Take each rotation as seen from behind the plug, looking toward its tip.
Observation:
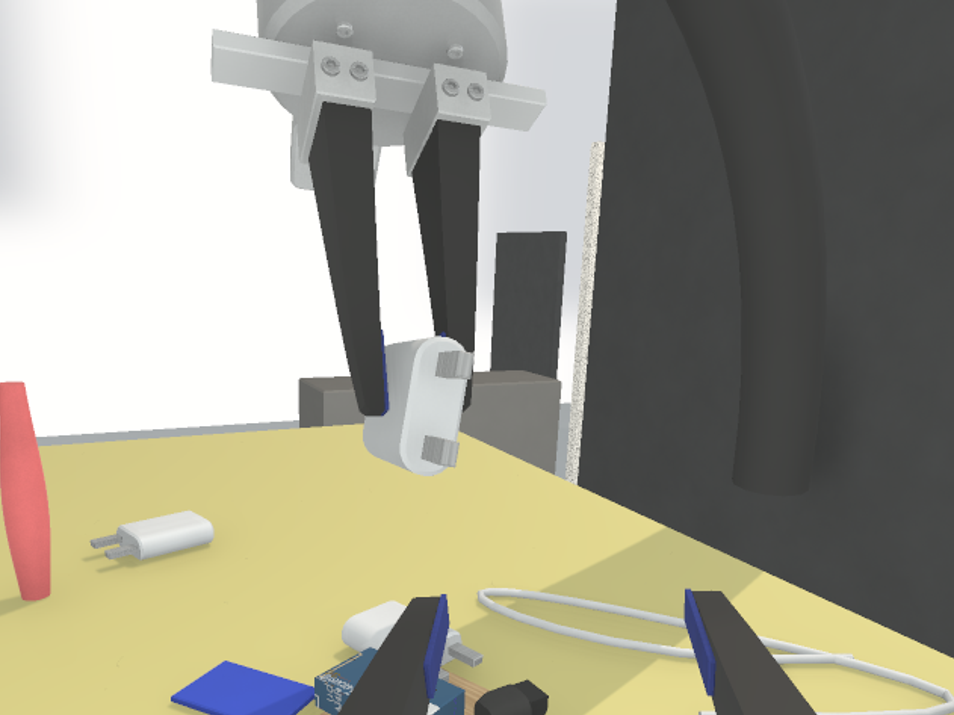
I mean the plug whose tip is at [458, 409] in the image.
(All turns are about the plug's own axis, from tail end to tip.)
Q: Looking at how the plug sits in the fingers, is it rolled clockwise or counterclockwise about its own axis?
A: Counterclockwise

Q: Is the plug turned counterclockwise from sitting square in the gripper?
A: Yes
